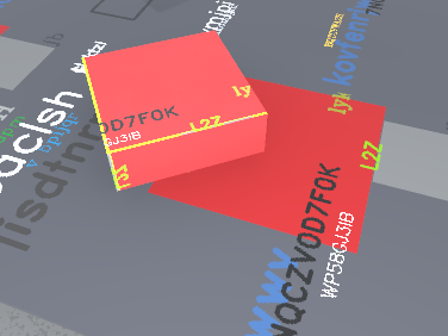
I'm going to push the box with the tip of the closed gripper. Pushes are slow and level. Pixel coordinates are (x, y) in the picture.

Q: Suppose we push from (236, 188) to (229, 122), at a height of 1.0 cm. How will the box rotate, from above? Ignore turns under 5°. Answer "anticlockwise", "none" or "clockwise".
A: anticlockwise
